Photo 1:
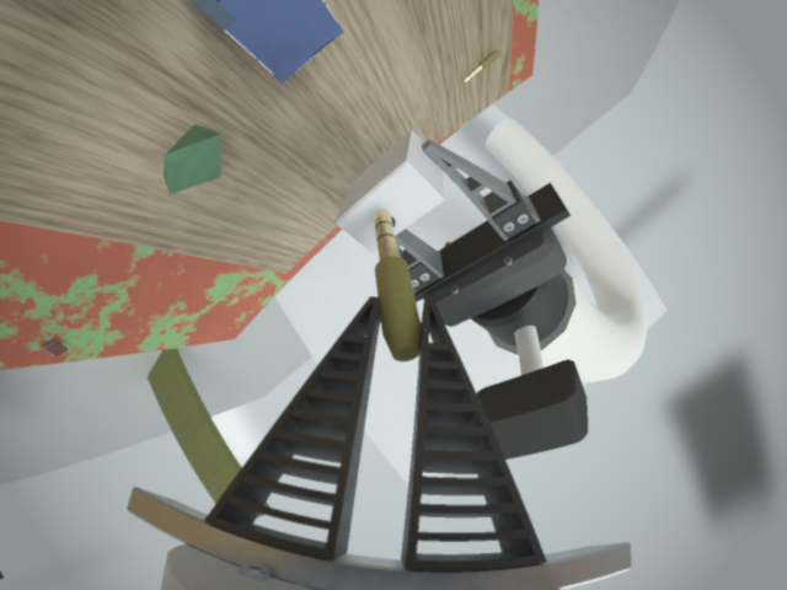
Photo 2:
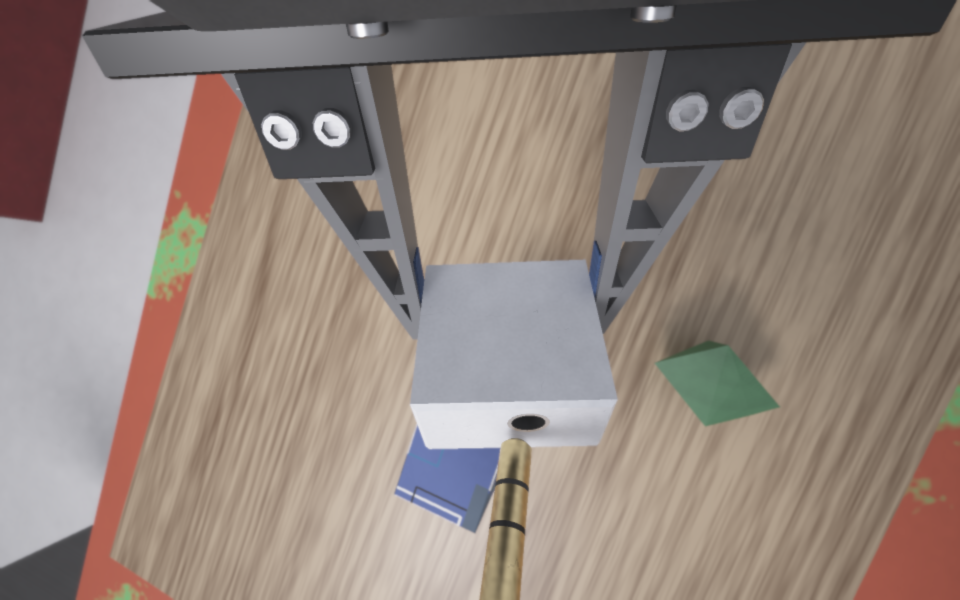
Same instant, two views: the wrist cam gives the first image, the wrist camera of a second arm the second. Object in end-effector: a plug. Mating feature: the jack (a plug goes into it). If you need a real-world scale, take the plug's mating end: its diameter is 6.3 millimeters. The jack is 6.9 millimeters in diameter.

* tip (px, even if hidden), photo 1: (381, 214)
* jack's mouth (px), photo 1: (386, 222)
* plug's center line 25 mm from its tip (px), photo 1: (389, 258)
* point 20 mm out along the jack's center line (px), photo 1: (379, 255)
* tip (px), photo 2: (516, 443)
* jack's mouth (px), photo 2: (528, 422)
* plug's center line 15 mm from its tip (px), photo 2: (508, 519)
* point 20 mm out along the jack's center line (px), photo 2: (537, 534)
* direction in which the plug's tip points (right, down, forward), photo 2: [0.16, -0.65, 0.75]
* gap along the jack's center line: 2.4 mm
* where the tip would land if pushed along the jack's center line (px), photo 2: (516, 432)
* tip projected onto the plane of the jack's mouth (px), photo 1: (382, 211)
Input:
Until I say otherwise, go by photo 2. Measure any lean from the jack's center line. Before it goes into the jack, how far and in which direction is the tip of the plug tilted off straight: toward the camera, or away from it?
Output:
10° away from the camera
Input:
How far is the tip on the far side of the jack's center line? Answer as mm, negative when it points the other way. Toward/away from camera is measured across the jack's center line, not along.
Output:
+4.4
